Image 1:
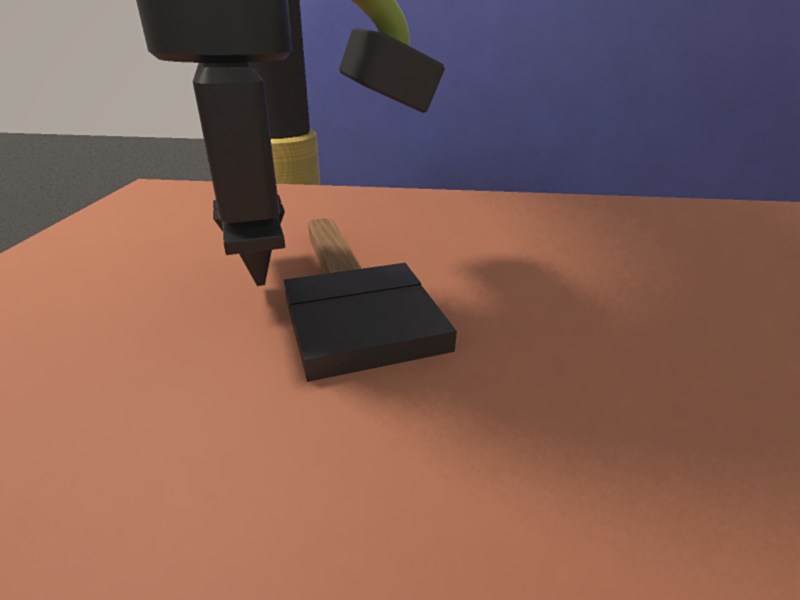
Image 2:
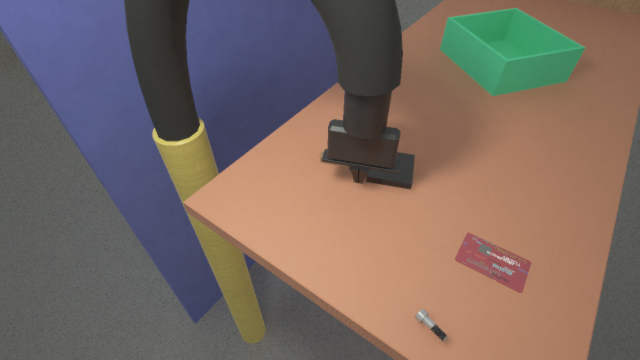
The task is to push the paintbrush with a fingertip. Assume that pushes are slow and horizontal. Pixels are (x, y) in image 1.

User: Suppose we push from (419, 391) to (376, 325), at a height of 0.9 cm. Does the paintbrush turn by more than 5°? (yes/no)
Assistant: no
